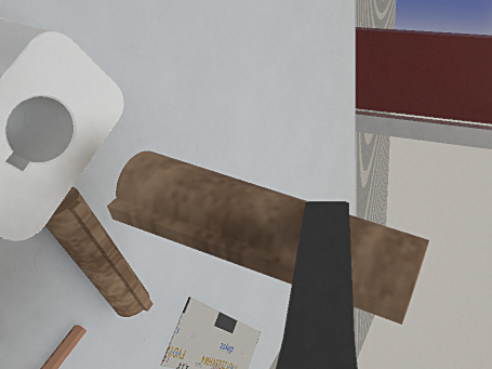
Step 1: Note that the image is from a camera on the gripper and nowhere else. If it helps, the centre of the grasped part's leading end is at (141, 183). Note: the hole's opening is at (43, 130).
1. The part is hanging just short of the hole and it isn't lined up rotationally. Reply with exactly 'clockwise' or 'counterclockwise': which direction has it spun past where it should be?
clockwise
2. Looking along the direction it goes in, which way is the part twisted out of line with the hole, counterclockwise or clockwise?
It's twisted 25° clockwise out of line.
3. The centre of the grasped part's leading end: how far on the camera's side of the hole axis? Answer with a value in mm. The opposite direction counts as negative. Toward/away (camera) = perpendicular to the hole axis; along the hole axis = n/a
-7.0
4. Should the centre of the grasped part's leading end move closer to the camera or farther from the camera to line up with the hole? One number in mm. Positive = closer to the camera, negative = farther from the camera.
7.0
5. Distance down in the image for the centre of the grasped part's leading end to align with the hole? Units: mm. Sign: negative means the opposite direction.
-5.2
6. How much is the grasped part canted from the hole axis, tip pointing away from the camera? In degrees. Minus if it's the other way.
-7
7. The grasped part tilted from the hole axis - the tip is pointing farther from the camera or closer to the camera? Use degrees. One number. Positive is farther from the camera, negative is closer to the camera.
-7
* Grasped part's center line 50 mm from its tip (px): (272, 227)
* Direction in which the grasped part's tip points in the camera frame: [-0.93, -0.30, 0.21]
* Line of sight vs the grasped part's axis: 54°
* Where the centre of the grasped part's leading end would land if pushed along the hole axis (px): (54, 150)
